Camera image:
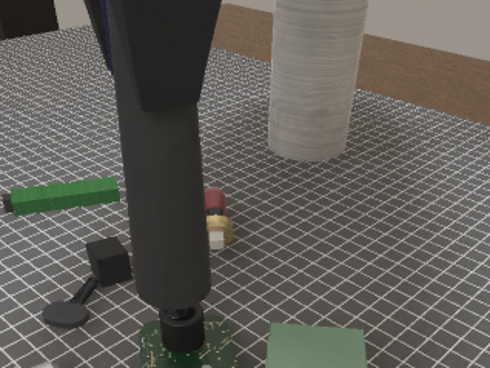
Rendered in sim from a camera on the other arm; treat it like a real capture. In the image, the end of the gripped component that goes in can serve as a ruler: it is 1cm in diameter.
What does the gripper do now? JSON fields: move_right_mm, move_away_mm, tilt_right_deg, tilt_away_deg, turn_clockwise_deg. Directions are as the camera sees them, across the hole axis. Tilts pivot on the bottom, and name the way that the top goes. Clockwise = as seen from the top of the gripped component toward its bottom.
{"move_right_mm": 1.9, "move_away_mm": 5.7, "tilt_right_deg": 0, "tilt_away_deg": 6, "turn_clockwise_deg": 0}
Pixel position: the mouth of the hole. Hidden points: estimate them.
x=181, y=311
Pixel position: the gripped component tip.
x=176, y=310
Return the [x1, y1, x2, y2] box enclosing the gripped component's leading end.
[164, 302, 188, 319]
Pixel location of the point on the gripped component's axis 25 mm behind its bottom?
x=171, y=260
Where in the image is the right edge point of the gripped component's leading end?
x=188, y=309
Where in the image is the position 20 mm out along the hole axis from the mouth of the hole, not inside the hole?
x=177, y=270
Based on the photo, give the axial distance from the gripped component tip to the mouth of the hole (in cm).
0.5
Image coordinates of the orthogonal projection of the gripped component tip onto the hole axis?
x=180, y=301
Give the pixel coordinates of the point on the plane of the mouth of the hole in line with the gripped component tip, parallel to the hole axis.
x=177, y=320
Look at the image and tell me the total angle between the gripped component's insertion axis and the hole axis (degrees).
6
